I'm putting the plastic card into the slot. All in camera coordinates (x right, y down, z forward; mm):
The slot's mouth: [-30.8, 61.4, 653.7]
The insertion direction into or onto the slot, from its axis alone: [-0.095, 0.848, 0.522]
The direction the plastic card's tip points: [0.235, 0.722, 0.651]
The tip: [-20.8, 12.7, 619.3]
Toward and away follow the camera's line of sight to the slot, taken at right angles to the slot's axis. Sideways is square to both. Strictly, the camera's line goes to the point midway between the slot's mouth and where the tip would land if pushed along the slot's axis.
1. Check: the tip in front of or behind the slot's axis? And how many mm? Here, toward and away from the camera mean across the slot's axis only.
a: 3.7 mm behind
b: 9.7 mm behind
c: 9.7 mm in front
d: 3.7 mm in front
d
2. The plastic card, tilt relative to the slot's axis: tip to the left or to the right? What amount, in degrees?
19° right
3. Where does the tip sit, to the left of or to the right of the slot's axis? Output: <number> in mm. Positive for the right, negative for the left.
+4.3
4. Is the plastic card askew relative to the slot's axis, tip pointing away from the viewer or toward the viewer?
away
